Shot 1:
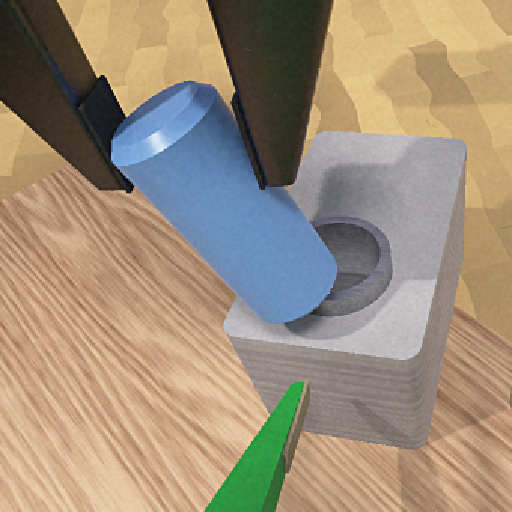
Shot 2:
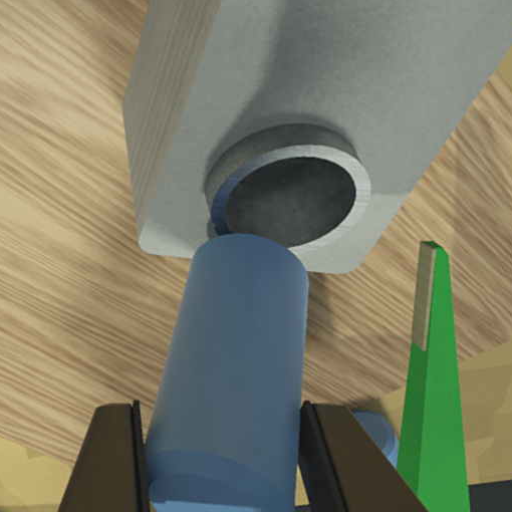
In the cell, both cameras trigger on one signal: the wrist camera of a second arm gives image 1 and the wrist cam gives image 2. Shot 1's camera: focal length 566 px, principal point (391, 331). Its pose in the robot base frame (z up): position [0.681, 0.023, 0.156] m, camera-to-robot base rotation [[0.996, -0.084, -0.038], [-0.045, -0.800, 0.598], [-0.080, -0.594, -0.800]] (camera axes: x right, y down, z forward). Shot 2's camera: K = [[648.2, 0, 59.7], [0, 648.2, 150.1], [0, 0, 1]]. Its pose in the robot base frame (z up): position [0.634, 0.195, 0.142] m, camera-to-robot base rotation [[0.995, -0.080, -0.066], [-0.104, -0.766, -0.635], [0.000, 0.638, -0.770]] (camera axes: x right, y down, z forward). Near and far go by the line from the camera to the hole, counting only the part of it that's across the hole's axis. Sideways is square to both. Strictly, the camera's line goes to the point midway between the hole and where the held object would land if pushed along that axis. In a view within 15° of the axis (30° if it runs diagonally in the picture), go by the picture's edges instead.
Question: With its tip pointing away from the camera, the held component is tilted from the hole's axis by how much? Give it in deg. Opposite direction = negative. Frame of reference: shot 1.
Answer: -9
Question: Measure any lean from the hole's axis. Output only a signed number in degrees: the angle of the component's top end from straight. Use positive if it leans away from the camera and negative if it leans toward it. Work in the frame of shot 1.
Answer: 9
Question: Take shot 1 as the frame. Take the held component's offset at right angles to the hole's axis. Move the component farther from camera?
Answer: Yes
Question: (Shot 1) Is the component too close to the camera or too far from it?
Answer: Too close
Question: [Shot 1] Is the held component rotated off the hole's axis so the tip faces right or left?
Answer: right
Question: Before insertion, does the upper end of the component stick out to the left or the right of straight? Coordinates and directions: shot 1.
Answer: left
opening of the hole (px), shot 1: (332, 255)
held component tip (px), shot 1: (299, 291)
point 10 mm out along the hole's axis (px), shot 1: (325, 223)
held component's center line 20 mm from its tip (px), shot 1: (244, 222)
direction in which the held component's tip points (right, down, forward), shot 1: [0.40, 0.59, 0.70]
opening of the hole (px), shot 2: (289, 205)
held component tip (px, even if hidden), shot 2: (249, 268)
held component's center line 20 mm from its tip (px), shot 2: (234, 359)
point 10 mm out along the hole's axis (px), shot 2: (306, 249)
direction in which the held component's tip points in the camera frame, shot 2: [0.33, -0.57, 0.75]
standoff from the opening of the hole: 2.8 mm
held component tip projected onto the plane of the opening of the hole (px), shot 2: (245, 256)
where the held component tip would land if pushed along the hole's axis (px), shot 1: (302, 299)
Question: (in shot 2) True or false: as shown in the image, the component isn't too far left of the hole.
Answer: False
